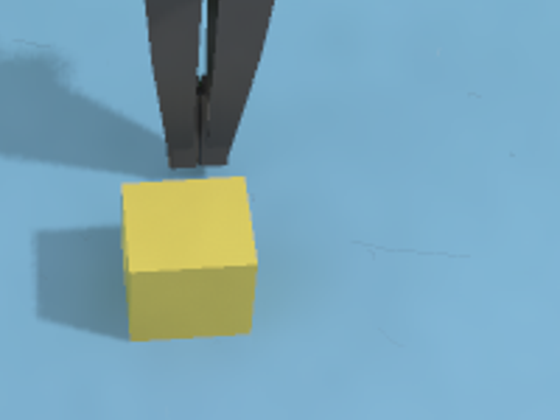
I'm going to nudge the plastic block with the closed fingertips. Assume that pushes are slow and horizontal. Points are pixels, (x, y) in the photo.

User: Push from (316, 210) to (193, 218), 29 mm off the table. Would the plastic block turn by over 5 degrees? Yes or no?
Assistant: Yes

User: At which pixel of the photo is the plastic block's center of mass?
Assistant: (186, 259)

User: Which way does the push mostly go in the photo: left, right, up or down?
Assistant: left
